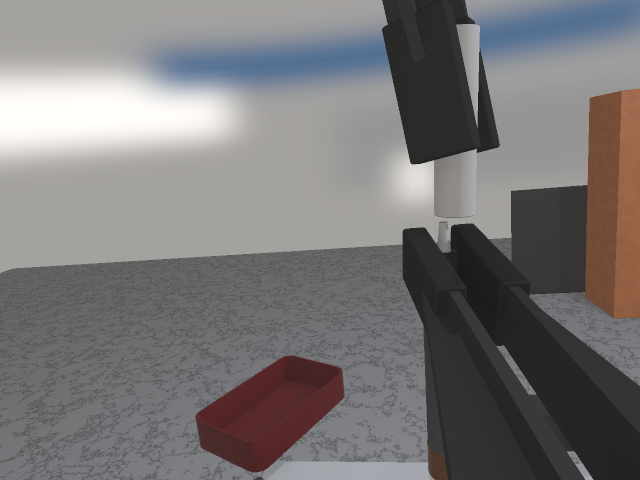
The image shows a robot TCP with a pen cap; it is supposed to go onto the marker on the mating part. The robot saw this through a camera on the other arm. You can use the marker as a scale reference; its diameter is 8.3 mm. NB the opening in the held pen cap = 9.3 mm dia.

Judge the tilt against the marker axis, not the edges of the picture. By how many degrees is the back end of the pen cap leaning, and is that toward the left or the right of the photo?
2°, toward the right.

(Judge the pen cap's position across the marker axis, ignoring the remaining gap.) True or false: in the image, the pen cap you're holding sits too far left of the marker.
False

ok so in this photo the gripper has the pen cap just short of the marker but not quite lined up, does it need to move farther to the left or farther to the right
farther to the left
